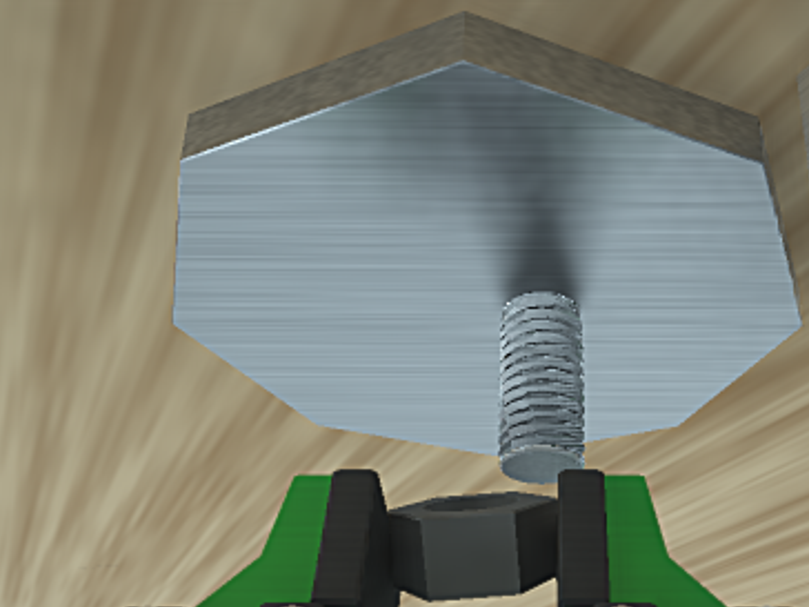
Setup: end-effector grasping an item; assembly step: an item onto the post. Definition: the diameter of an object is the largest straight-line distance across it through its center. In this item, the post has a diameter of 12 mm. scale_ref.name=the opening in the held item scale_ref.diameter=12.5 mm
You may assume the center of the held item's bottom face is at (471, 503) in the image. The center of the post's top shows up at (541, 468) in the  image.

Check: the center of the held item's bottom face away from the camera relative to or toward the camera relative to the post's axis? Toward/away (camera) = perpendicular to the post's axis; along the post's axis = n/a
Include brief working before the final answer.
Leading end at (471, 503), post at (541, 468)
Gap along the axis ≈ 6.5 mm
Pushed straight on, it lands at (472, 457)
Its miss has a component of 10.1 px toward the camera
Scale that way ≈ 3.1 px/mm
Offset = 10.1 / 3.1 = 3.3 mm
Final answer: Toward

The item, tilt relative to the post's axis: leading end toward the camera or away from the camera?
Toward

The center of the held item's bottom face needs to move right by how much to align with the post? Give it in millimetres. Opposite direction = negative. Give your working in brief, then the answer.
Leading end at (471, 503), post at (541, 468)
Gap along the axis ≈ 6.5 mm
Pushed straight on, it lands at (472, 457)
Its miss has a component of 69.0 px left
Scale that way ≈ 7.52 px/mm
Offset = 69.0 / 7.52 = 9.2 mm
Final answer: 9.2

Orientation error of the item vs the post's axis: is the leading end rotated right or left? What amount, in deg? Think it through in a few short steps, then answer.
Leading end at (471, 503)
10 mm back along its center line: (478, 579)
If it were straight, that would be at (469, 578)
The difference has a component of 7.6 px right
At about 7.86 px/mm, that's 7.6 / 7.86 = 1.0 mm
Its tail end leans asin(1.0 / 10) = 6° that way, so its leading end points left
Final answer: Left, 6°

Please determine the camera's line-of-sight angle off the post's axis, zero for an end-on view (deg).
66°
